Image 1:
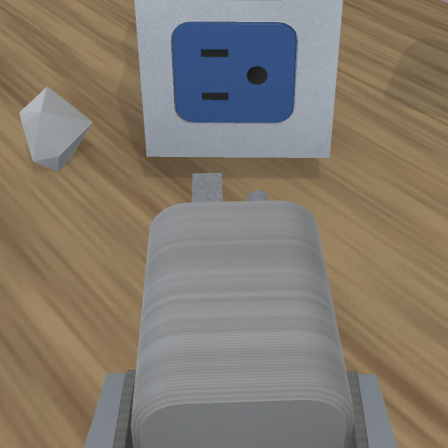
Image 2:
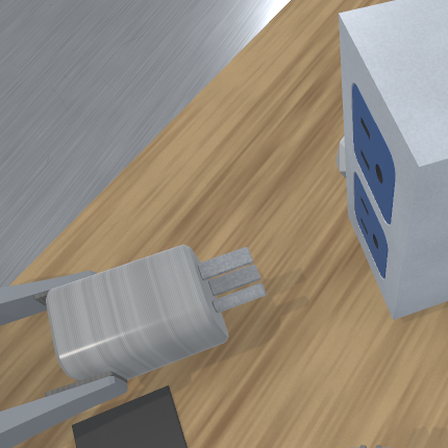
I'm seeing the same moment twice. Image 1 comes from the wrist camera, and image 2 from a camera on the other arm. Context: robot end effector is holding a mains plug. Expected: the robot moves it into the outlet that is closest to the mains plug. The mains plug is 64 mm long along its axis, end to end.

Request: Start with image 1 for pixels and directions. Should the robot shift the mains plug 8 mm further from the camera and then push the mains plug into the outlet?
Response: Not yet. That move goes the wrong way. Swing the mains plug's back end 3 degrees to the left, pivoting on its tip. Move the mains plug 8 mm nearer to the camera. Then push it straight in.

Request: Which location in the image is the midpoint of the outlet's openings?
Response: (234, 75)

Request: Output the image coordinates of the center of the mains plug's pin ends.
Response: (231, 198)

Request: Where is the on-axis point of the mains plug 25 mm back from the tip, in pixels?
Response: (234, 275)

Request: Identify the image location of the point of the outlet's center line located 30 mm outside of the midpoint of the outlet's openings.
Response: (232, 136)

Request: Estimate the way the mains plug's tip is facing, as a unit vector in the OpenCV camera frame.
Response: [-0.05, -0.55, 0.83]

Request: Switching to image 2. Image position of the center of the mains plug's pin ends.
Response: (259, 274)

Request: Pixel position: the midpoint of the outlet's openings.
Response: (369, 228)

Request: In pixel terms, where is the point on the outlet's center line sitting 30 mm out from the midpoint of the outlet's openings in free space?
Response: (288, 253)

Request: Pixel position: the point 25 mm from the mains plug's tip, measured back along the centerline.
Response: (190, 299)

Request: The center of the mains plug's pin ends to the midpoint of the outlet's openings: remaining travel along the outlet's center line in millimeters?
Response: 42 mm

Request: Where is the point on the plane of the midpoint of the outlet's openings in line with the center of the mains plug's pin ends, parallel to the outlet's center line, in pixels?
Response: (369, 239)

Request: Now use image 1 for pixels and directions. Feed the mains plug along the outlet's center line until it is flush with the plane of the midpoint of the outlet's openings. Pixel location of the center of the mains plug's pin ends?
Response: (233, 102)
